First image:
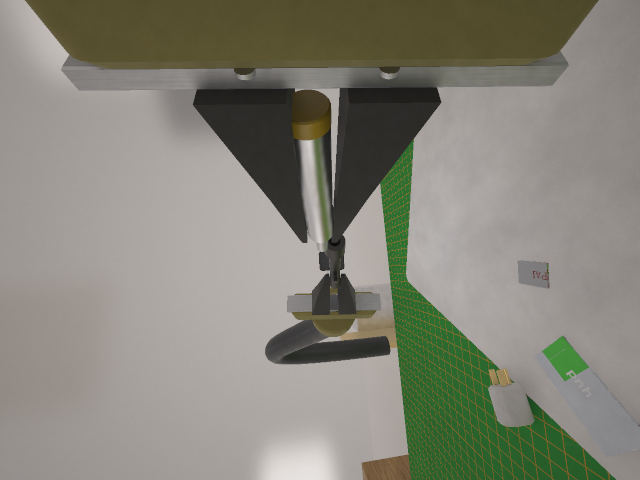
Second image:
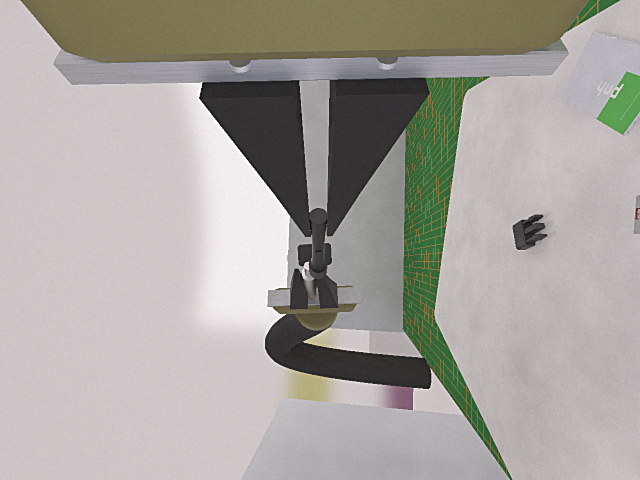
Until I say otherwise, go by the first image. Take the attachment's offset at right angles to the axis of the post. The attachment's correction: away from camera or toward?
Toward the camera.
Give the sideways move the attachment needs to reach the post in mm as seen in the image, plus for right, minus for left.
-8.7 mm
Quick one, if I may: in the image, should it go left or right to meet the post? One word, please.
left
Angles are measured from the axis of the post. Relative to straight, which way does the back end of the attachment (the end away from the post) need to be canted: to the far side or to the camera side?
Far side
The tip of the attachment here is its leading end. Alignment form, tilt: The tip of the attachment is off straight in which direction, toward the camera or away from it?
The tip is off straight by 4° away from the camera.
